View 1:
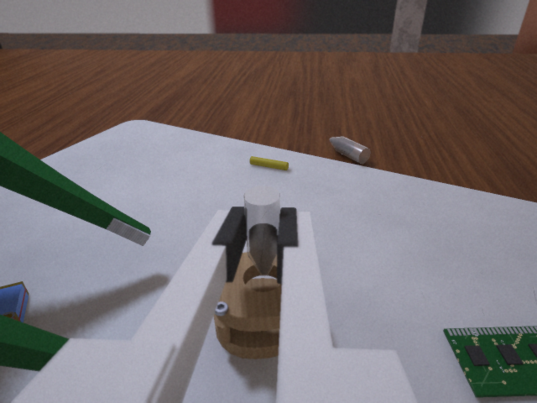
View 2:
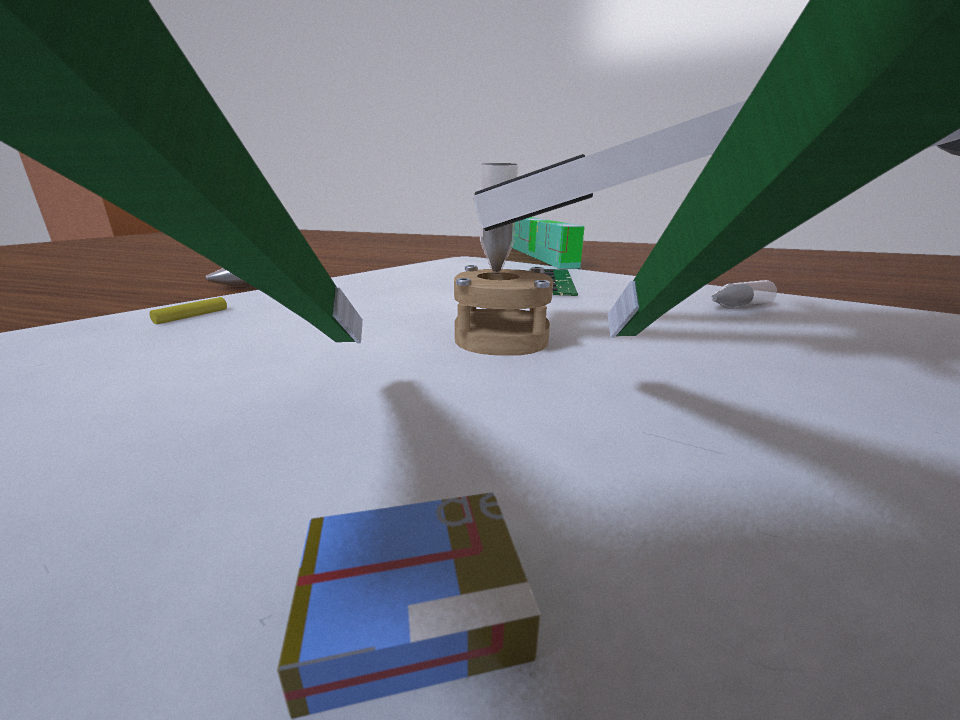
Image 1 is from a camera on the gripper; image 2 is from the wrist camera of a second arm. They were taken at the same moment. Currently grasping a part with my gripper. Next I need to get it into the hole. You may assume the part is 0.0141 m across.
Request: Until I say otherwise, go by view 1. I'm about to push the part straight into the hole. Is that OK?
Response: Yes. It's lined up and straight, so slide it straight in.
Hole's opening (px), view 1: x=263, y=276
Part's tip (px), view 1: x=264, y=273
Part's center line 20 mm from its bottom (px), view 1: x=263, y=238
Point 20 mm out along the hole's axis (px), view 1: x=261, y=242
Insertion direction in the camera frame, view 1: [0.02, 0.83, 0.55]
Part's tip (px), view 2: x=496, y=273
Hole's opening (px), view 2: x=498, y=276
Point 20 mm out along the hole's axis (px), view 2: x=499, y=226
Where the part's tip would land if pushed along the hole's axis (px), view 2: x=496, y=275
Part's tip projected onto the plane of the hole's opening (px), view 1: x=264, y=275
